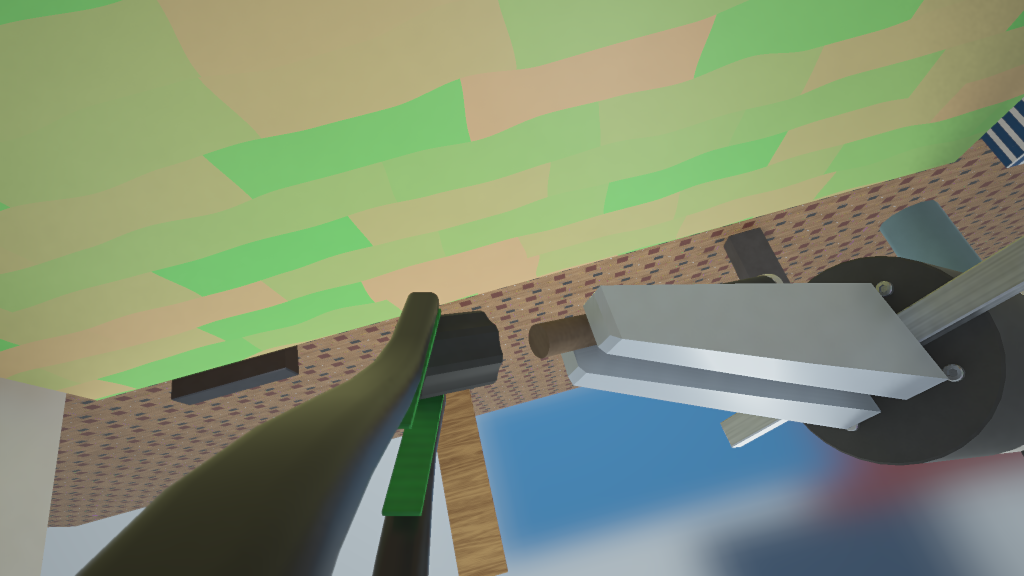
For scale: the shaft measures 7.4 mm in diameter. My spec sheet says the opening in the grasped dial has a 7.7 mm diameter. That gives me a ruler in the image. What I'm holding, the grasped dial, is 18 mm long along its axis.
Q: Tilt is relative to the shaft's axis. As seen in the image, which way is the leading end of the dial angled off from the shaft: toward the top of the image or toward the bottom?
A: bottom
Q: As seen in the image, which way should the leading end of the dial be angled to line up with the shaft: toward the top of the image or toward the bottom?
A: top
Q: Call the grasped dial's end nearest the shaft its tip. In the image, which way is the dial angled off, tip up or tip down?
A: Tip down
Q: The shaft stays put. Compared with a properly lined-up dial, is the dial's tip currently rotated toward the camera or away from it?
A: The tip is rotated 2.6° away from the camera.
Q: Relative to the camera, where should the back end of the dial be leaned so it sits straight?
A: Away from the camera
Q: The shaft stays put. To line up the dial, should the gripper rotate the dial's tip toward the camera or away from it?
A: Rotate the tip 2.6° toward the camera.
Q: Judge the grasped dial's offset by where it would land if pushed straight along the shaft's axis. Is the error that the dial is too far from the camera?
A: Yes
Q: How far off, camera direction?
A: 10 mm too far from the camera.
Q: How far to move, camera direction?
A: 10 mm toward the camera.
